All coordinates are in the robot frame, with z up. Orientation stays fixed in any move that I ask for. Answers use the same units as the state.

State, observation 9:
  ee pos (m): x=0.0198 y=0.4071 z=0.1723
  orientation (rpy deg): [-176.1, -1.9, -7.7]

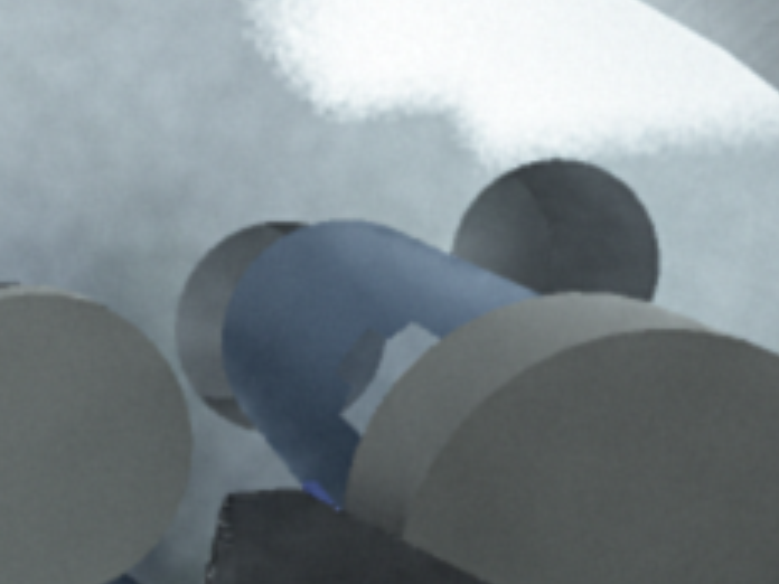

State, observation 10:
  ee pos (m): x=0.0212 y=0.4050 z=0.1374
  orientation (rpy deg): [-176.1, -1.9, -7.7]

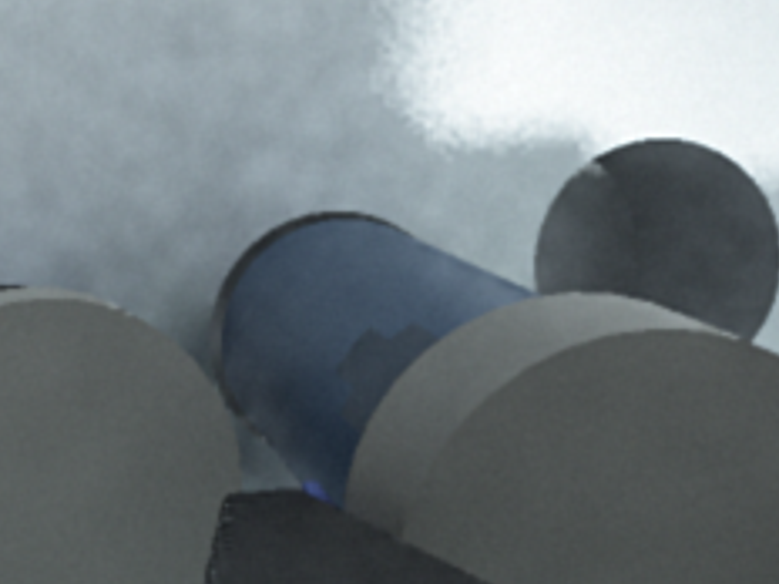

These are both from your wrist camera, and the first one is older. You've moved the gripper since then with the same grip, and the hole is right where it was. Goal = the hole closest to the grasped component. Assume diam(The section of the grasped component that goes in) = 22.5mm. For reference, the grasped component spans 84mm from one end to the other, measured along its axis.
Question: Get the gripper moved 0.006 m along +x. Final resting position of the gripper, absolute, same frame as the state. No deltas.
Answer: x=0.0272 y=0.4050 z=0.1374
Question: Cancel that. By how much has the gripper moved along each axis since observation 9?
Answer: x=0.0014 y=-0.0021 z=-0.0349
